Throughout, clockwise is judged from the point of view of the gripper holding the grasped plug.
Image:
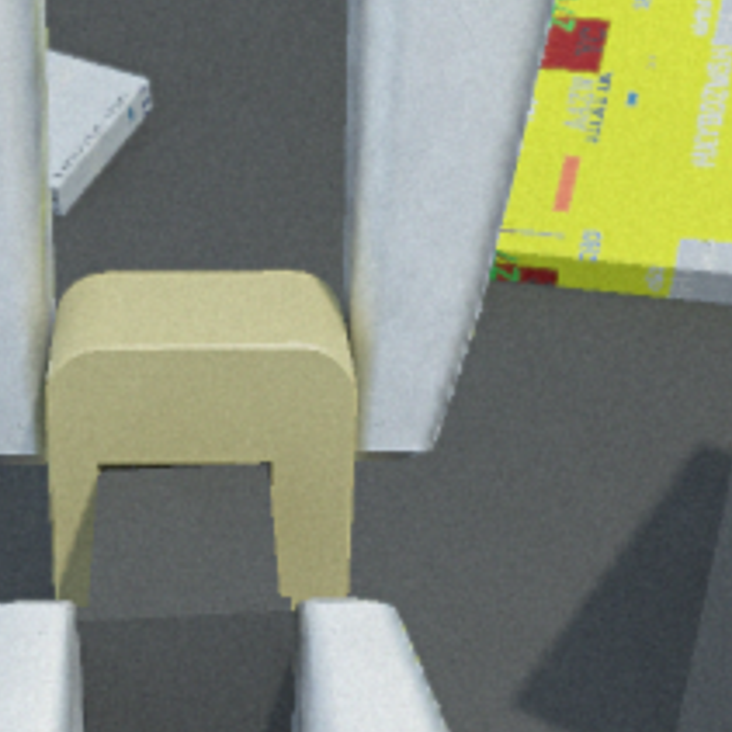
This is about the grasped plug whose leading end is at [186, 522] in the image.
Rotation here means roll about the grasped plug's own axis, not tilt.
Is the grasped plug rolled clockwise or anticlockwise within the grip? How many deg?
anticlockwise, 2.8°

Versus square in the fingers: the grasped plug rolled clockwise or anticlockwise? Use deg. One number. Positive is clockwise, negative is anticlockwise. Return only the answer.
-2.8

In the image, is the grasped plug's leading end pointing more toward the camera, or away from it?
away
